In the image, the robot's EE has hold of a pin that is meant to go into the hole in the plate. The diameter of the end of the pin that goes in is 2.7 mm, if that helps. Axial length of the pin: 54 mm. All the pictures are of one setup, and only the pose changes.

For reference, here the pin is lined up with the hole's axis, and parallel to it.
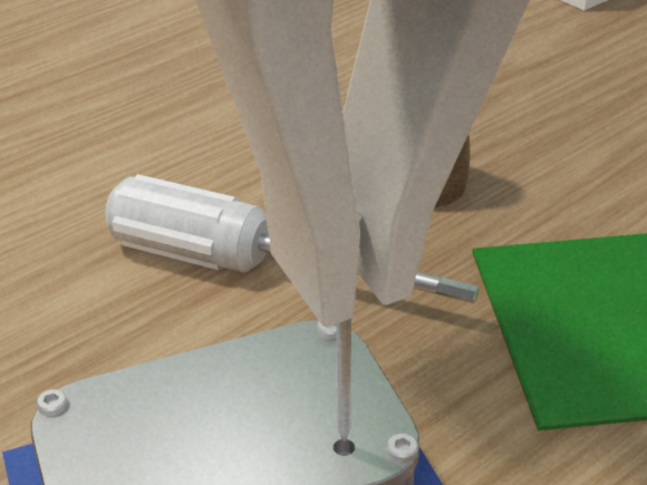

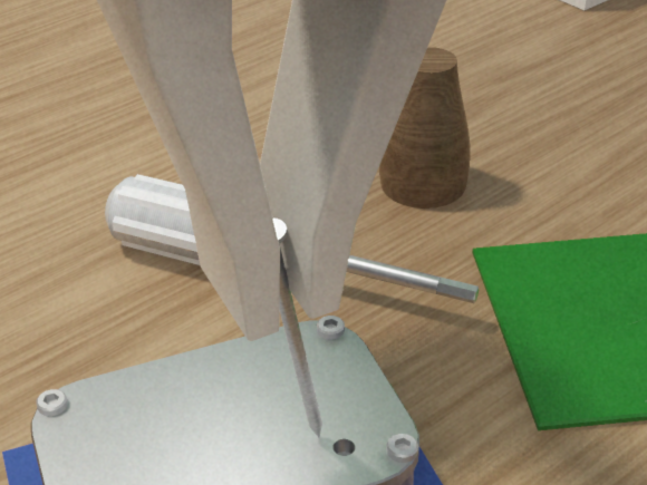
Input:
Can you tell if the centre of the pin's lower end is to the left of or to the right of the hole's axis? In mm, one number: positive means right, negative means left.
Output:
-5
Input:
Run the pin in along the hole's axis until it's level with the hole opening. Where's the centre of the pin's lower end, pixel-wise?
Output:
(318, 437)
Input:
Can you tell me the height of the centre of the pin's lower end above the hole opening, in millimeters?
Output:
0 mm

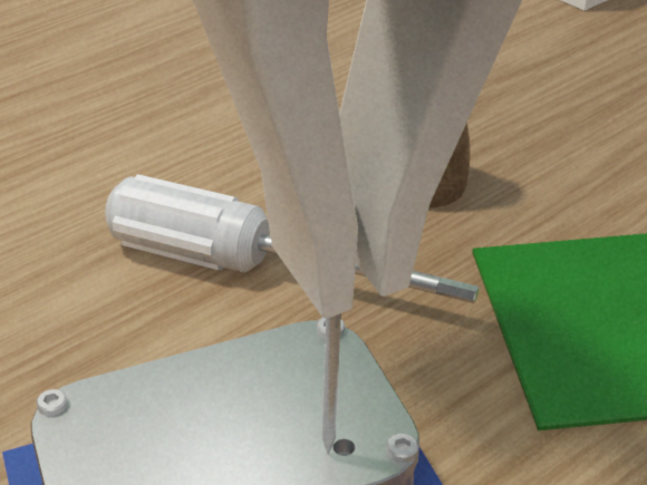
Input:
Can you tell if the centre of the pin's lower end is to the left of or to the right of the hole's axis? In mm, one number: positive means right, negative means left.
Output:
-3
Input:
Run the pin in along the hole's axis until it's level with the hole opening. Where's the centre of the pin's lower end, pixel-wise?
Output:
(328, 454)
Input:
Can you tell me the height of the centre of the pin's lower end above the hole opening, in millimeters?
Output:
0 mm

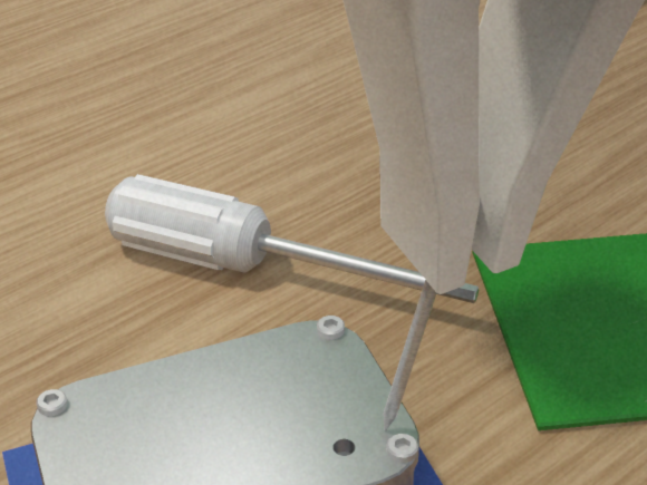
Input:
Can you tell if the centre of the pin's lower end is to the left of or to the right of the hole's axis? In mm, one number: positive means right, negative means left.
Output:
+8
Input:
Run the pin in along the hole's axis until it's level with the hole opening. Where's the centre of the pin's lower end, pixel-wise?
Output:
(385, 430)
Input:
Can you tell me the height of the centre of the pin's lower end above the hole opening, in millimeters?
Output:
0 mm

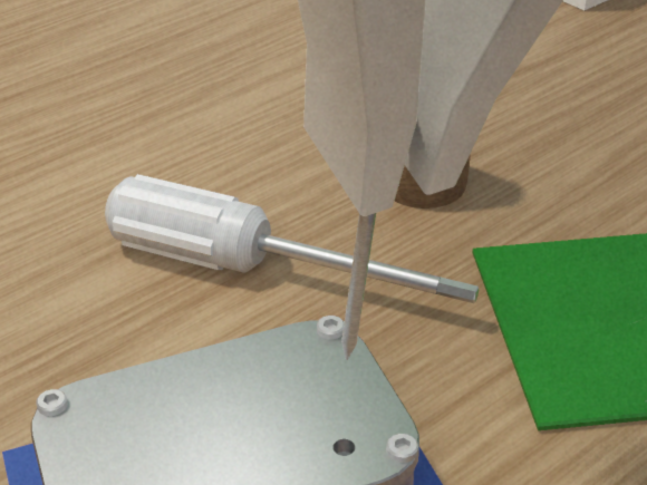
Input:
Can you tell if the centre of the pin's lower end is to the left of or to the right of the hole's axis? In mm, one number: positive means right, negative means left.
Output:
+1
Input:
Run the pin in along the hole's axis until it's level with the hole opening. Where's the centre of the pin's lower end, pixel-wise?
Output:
(346, 450)
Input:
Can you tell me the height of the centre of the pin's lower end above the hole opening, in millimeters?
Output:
24 mm

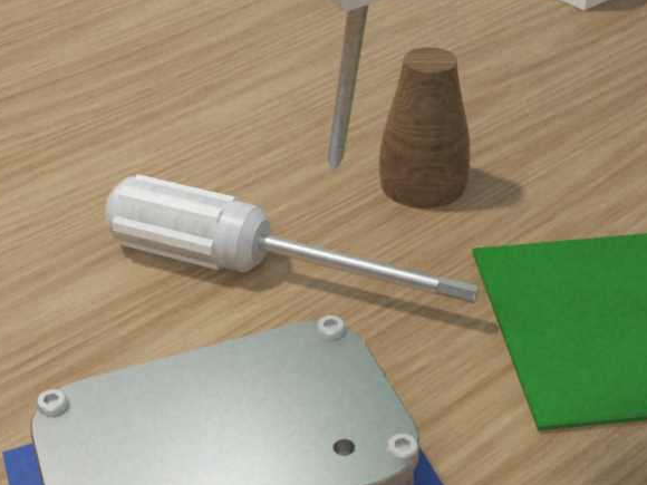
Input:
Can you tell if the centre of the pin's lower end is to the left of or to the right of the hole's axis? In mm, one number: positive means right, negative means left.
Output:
-2
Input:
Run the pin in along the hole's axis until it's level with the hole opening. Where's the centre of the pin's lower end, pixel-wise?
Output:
(335, 436)
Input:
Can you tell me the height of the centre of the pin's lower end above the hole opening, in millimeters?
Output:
61 mm
